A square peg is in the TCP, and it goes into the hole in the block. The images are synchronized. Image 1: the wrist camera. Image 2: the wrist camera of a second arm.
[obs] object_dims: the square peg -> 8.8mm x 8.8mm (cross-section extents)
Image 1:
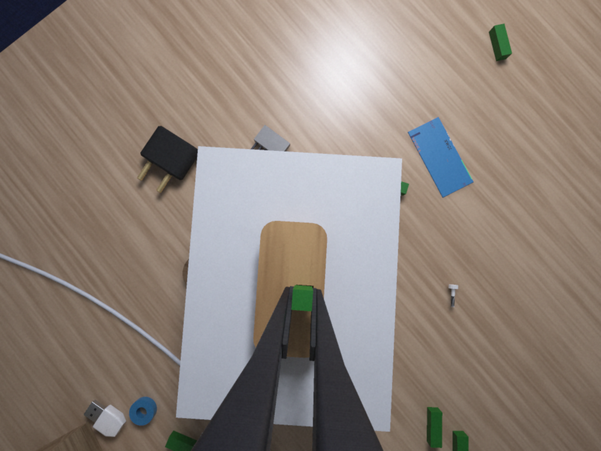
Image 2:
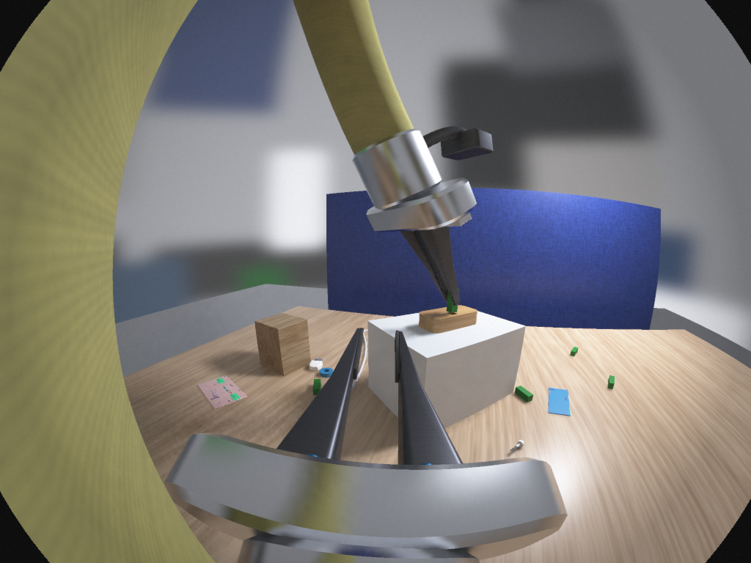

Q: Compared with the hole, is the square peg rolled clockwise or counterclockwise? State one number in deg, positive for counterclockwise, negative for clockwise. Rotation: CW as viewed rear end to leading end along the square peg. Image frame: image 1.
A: -1

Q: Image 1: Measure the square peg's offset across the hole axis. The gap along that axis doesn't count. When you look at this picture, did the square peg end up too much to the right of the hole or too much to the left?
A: left

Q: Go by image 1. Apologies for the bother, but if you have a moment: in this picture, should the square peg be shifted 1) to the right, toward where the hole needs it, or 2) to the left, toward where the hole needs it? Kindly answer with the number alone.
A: 1

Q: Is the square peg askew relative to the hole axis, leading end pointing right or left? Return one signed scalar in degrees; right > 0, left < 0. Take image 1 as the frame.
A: 1

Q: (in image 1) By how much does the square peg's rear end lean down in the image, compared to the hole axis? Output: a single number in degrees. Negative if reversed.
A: -2

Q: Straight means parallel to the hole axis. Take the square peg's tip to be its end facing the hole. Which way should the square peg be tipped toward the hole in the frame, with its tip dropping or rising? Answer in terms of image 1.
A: rising
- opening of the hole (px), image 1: (304, 294)
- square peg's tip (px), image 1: (302, 294)
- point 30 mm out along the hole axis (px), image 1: (304, 303)
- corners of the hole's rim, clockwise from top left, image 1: (296, 284), (313, 285), (312, 303), (294, 302)
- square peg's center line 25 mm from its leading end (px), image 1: (302, 299)
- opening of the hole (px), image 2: (452, 313)
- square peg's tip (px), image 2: (451, 311)
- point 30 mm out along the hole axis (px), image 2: (453, 287)
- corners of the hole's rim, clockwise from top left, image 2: (446, 313), (452, 311), (457, 313), (451, 315)
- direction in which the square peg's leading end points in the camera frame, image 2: [-0.03, 0.99, 0.14]
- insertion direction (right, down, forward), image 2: [0.00, 0.99, 0.16]
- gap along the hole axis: 0.0019 m
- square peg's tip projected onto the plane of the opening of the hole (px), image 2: (451, 313)
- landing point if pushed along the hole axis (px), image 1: (302, 293)
